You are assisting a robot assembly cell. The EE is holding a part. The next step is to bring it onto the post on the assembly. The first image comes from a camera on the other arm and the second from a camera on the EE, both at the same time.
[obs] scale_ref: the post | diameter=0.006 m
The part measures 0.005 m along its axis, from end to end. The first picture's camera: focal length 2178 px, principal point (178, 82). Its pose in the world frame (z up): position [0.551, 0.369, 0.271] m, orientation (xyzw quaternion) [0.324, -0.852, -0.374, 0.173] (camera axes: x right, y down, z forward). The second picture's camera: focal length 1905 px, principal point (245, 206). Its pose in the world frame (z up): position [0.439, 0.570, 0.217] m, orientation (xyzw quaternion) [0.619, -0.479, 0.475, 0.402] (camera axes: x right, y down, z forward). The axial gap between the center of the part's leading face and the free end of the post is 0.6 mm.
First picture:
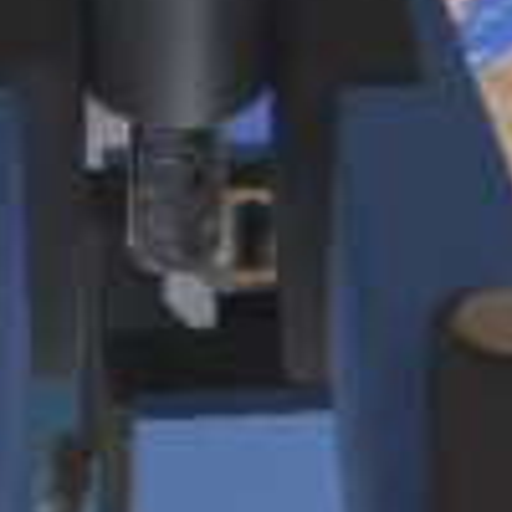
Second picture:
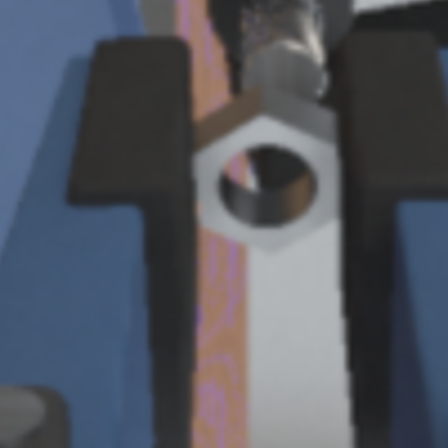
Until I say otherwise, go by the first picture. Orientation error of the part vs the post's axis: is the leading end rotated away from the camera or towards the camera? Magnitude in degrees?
towards, 0.3 degrees
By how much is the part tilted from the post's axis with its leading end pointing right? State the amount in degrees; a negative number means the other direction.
-2.7
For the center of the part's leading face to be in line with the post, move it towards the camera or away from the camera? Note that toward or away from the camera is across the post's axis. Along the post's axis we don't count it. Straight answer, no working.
towards
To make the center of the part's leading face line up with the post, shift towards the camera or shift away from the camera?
towards
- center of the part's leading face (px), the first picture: (251, 234)
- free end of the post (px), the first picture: (175, 245)
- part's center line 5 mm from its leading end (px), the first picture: (253, 294)
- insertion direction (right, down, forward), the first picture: [0.01, -0.81, -0.59]
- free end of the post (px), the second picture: (283, 81)
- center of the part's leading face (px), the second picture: (266, 149)
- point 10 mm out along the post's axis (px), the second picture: (285, 147)
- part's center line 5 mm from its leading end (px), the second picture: (267, 186)
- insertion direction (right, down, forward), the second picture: [0.00, -0.49, 0.87]
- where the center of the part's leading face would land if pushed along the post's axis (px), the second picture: (266, 145)
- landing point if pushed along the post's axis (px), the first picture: (252, 227)
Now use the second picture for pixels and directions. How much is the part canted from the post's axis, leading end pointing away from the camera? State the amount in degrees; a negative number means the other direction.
-2.7
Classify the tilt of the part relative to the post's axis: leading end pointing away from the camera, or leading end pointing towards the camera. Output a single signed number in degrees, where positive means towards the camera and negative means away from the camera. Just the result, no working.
2.7
